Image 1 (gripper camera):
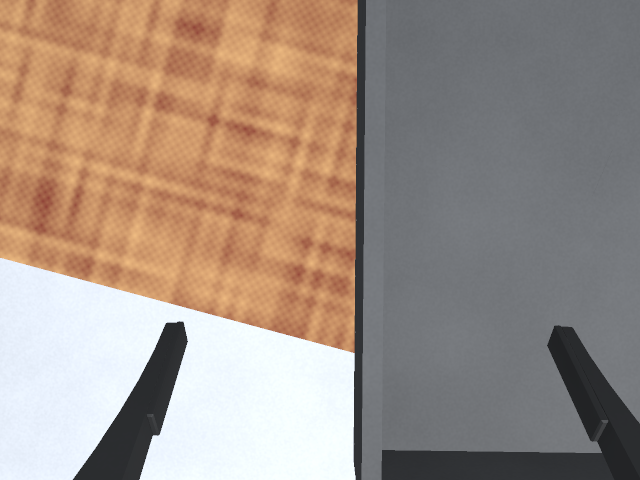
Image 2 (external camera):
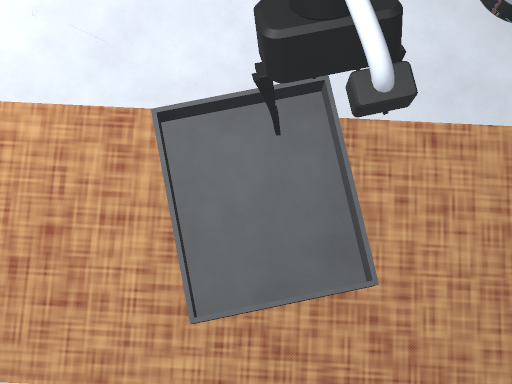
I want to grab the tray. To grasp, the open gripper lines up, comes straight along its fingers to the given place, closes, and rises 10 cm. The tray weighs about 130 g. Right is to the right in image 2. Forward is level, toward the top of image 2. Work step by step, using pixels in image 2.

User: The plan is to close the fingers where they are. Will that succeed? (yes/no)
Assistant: Open fingertips: (280, 132) and (382, 112)
Their height above the table: 7 mm
Way in: clear.
The fingers overlap it by 30 mm from their tips.
Width at the pads: 3 mm
Once gripped, the pads press on it head-on.
Weight: about 130 g
Center of mass: (261, 199)
The pads can hold that.
Answer: yes
